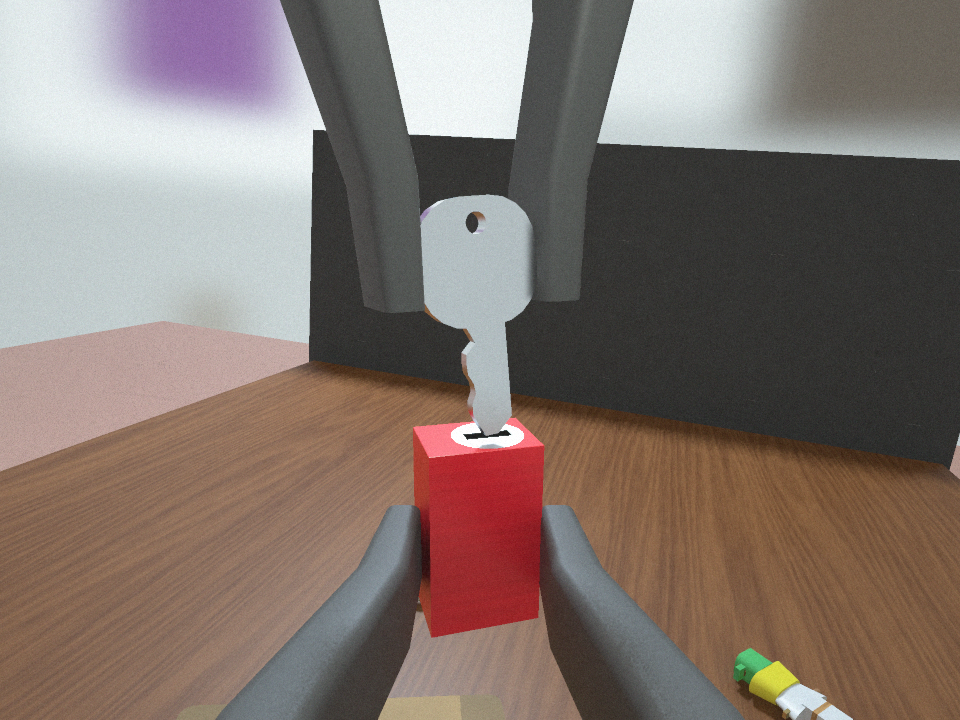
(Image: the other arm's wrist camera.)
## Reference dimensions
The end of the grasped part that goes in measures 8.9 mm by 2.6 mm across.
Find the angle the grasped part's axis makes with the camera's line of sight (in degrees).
70
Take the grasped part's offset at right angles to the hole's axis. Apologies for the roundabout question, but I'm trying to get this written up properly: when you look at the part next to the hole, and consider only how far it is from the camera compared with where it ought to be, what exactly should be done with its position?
Move it farther from the camera
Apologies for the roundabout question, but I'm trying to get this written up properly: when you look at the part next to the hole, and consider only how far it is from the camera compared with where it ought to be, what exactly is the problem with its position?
It's too close to the camera
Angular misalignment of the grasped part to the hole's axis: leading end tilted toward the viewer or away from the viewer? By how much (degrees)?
1° toward
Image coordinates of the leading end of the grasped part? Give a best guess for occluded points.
(489, 432)
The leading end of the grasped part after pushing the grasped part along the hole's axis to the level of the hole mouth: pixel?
(489, 442)
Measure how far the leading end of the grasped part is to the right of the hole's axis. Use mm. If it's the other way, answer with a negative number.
0
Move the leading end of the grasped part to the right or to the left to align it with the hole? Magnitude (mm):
0 mm
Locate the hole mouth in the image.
(487, 435)
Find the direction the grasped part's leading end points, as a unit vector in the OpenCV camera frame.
[0.08, 0.97, 0.23]
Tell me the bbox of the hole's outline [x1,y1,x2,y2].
[462, 430, 512, 440]
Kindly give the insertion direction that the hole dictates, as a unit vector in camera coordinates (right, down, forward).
[-0.01, 0.97, 0.24]
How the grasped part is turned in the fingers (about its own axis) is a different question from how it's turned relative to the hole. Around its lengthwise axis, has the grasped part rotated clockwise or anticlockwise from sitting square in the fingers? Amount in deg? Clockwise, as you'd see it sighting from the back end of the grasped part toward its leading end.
0°
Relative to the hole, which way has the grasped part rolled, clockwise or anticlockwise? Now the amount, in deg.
7° anticlockwise
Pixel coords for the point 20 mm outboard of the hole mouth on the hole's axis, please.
(488, 338)
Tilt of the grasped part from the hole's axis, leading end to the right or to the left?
Right
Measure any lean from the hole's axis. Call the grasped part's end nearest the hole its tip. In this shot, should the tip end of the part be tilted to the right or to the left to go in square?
It should be tilted to the left.
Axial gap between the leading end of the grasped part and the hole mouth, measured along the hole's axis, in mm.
2 mm
